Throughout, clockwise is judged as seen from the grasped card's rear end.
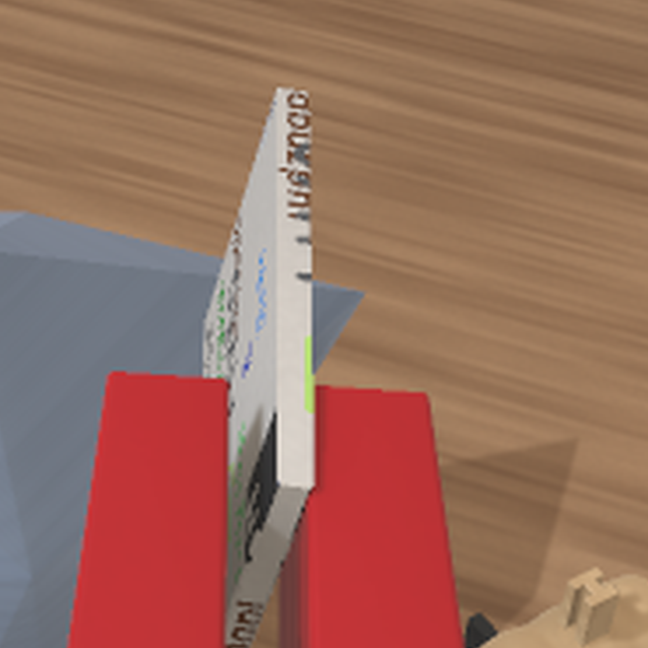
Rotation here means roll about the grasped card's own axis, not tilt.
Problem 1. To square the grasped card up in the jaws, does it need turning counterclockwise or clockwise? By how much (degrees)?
counterclockwise, 8 deg
